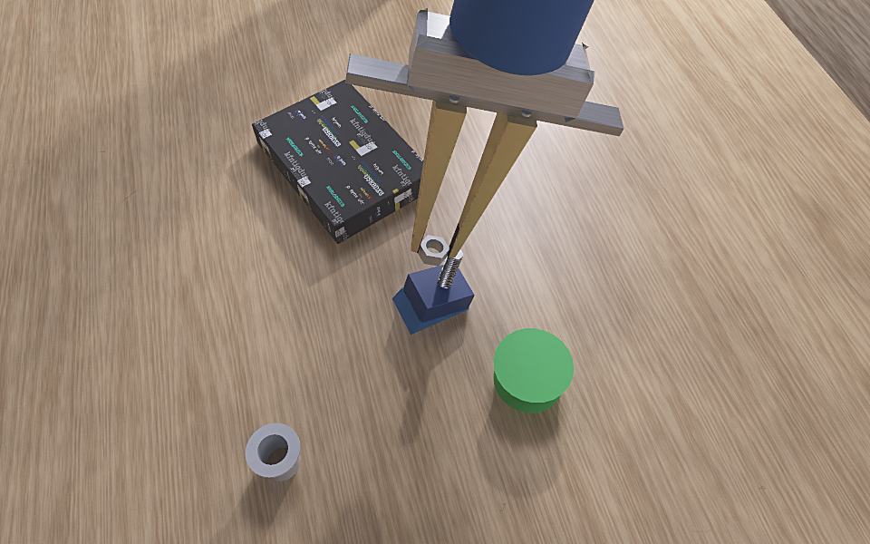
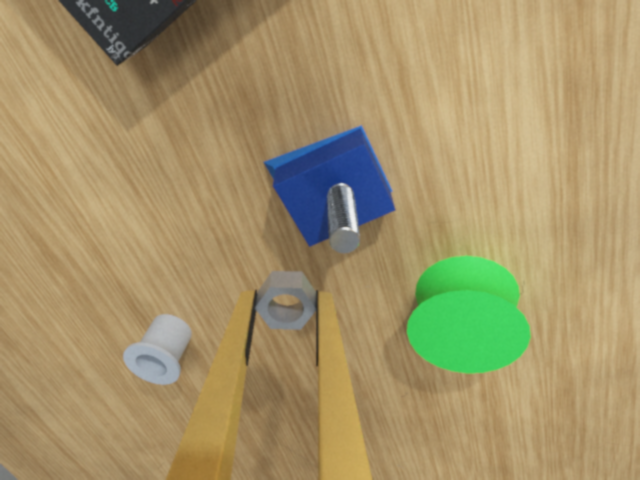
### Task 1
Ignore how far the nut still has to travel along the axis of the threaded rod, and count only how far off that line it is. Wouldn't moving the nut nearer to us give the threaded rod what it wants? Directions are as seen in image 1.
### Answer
No

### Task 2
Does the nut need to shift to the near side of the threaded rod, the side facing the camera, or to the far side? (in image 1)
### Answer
far

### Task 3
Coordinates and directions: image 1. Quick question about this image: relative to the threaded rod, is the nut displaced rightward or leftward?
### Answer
It's displaced leftward.

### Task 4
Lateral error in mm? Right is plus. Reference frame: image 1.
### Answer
-14 mm
